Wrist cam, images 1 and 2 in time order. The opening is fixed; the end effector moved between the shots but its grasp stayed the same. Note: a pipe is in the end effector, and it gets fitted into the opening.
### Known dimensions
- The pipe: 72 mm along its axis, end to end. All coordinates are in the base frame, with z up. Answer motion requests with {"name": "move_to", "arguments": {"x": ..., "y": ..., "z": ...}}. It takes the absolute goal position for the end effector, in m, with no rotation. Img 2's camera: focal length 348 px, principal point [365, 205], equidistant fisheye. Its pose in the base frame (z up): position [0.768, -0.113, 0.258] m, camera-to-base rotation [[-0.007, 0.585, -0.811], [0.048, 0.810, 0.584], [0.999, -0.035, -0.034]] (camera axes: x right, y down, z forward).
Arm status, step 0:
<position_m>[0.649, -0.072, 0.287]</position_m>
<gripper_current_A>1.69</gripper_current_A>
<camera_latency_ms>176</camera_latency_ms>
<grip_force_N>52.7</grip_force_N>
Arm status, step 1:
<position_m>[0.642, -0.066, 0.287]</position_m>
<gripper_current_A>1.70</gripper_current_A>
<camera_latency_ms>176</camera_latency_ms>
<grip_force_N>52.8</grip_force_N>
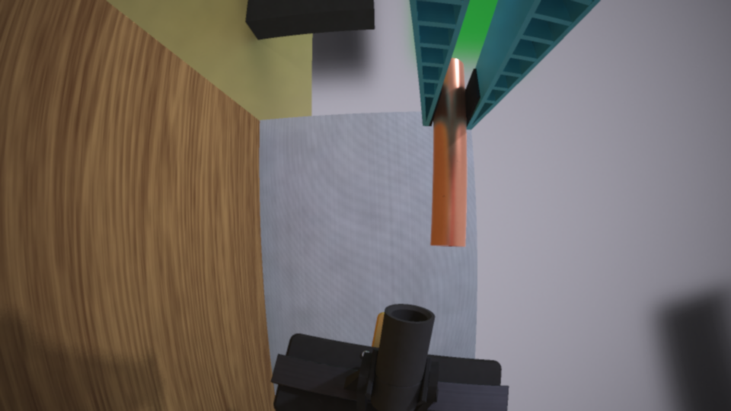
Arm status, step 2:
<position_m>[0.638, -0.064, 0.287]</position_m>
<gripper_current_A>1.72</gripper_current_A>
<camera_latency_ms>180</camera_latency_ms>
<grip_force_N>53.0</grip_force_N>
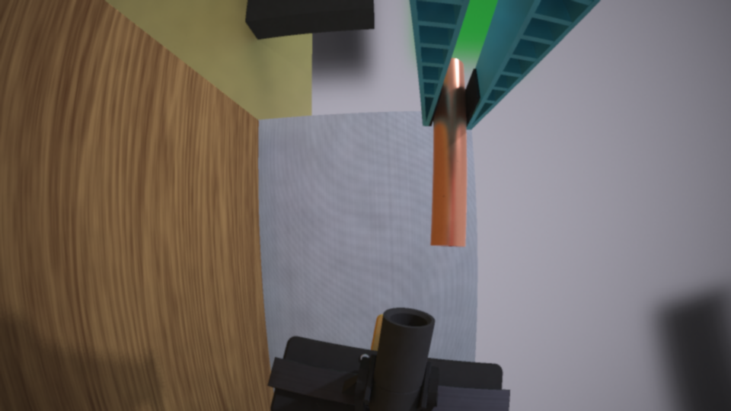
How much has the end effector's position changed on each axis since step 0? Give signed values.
[-0.011, 0.008, 0.000]

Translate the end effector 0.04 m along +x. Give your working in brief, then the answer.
Now at [0.638, -0.064, 0.287]
Move by [0.040, 0.000, 0.000]
x: 0.638 + 0.040 = 0.678
y: -0.064 + 0.000 = -0.064
z: 0.287 + 0.000 = 0.287
Answer: {"name": "move_to", "arguments": {"x": 0.678, "y": -0.064, "z": 0.287}}
